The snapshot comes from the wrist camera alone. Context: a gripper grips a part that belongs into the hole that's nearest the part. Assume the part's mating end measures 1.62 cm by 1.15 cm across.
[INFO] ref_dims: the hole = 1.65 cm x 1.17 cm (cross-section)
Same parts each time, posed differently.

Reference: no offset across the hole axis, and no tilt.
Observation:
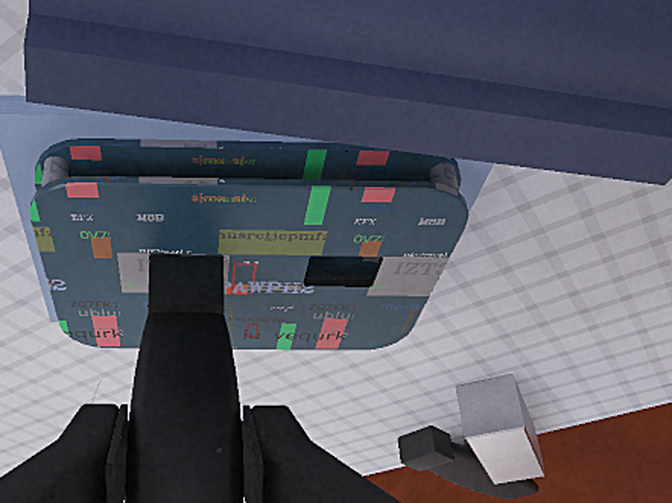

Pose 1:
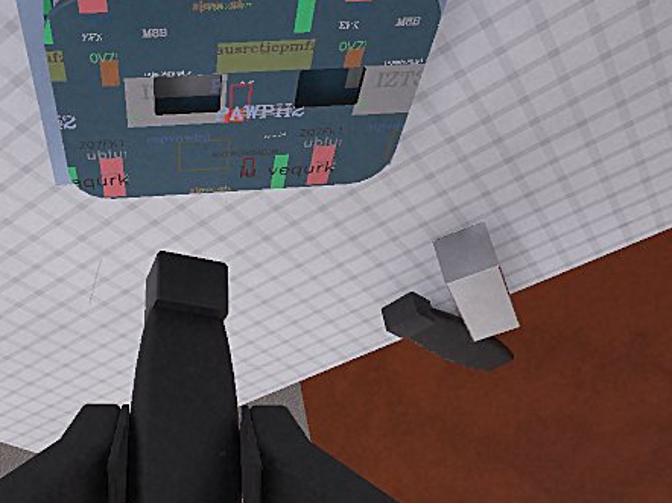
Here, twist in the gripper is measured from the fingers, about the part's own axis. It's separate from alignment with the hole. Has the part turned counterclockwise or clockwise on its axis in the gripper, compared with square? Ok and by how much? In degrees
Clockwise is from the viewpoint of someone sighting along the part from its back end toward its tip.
Clockwise, 16°
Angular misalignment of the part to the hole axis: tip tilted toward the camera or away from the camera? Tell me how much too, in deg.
Away, 1°
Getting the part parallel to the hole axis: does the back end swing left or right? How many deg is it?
Right, 6°
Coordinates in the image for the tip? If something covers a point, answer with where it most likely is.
(186, 270)

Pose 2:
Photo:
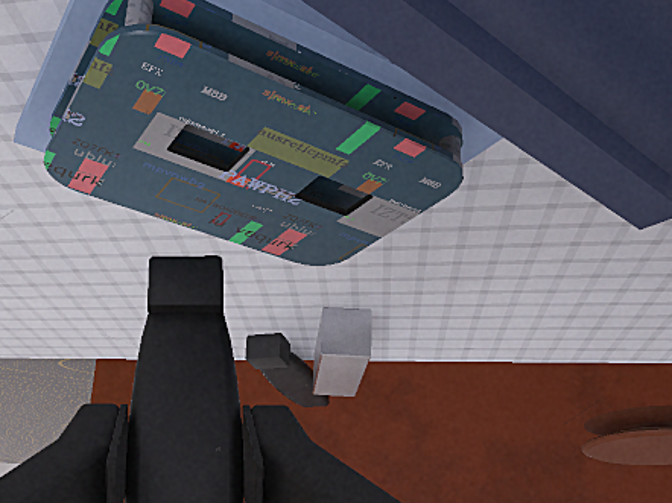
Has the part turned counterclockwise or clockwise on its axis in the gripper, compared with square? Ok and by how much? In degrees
Counterclockwise, 2°
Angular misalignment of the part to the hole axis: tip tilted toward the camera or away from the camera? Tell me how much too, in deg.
Away, 10°
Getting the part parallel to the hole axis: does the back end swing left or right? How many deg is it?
Left, 5°
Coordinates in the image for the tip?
(186, 270)

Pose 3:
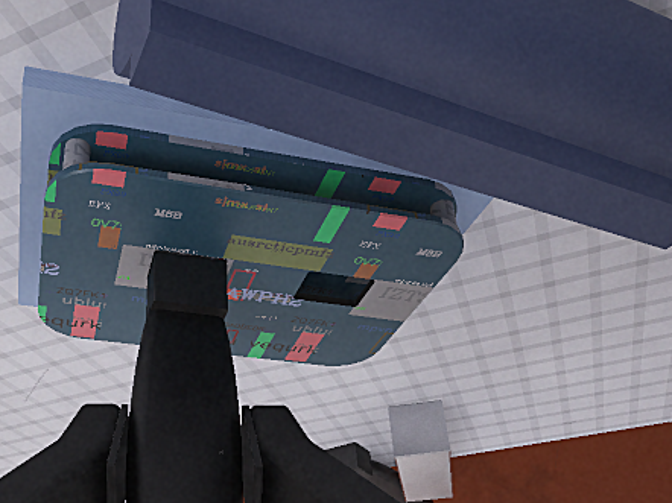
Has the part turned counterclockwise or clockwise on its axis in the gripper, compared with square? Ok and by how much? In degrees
Clockwise, 11°
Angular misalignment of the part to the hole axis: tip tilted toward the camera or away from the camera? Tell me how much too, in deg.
0°
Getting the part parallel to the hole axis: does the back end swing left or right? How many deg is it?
0°
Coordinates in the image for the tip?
(186, 270)

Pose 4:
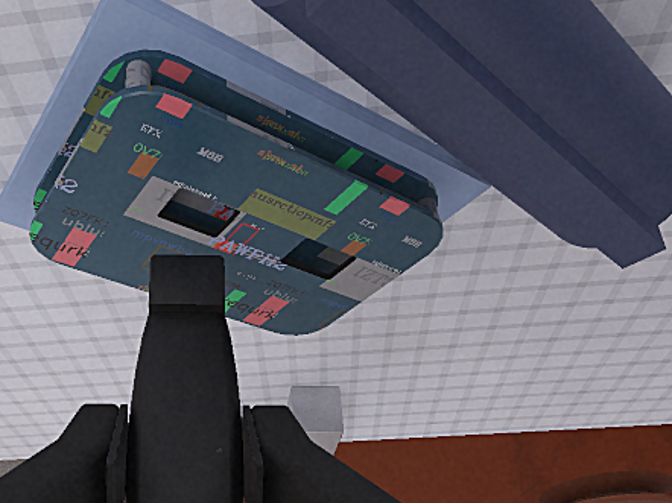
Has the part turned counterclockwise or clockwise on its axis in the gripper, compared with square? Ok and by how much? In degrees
0°
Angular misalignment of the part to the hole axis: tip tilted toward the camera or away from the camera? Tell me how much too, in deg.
0°
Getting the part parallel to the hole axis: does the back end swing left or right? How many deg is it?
0°
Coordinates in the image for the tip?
(187, 269)

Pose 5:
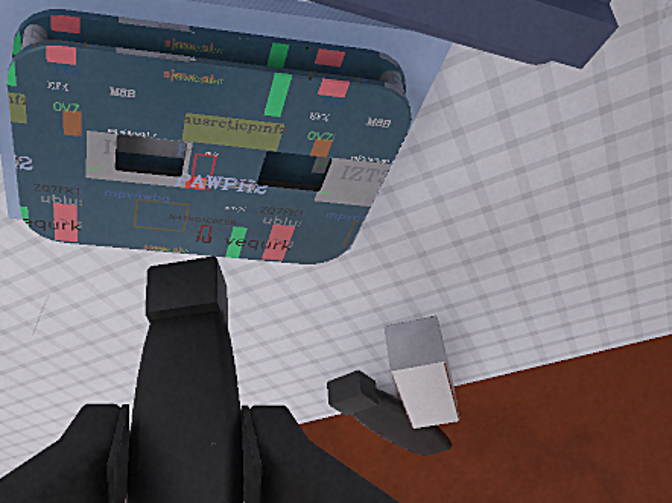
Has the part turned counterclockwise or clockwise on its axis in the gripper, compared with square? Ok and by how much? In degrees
Counterclockwise, 15°
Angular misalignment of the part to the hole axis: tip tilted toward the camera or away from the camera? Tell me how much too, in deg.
Away, 2°
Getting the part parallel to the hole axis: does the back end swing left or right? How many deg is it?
0°
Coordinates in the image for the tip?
(187, 276)

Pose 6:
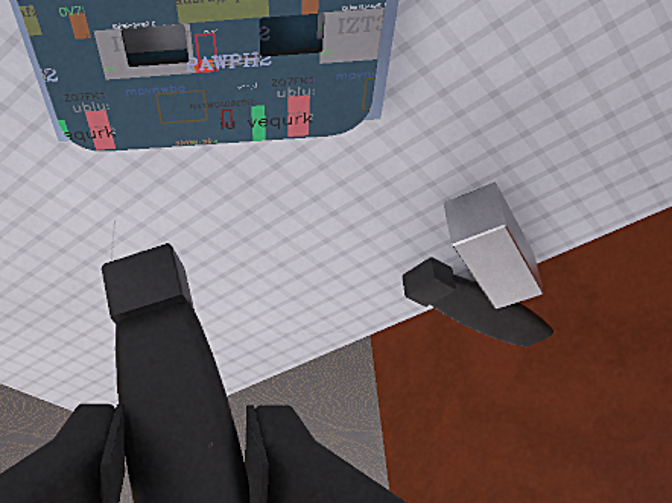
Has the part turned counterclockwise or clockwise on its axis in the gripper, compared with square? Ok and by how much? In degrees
Counterclockwise, 16°
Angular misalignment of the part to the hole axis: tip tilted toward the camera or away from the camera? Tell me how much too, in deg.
Toward, 5°
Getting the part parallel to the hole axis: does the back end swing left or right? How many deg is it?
Left, 12°
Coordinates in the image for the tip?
(143, 265)

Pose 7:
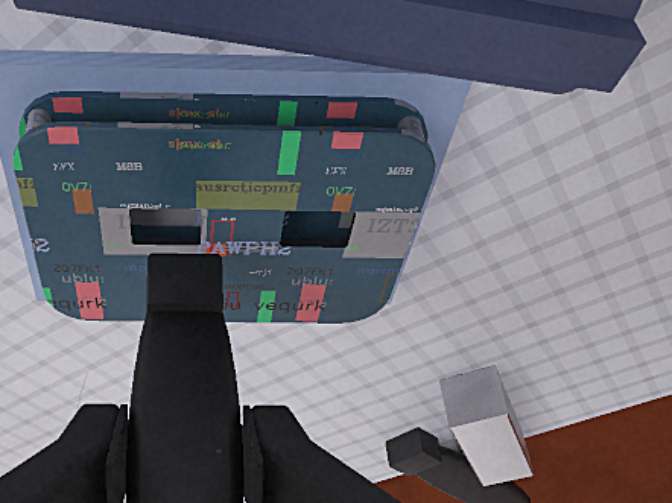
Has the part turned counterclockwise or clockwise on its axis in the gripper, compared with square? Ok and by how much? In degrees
0°
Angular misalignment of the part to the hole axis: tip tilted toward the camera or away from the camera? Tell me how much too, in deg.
Toward, 7°
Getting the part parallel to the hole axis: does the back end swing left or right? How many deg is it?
Left, 1°
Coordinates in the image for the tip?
(184, 267)
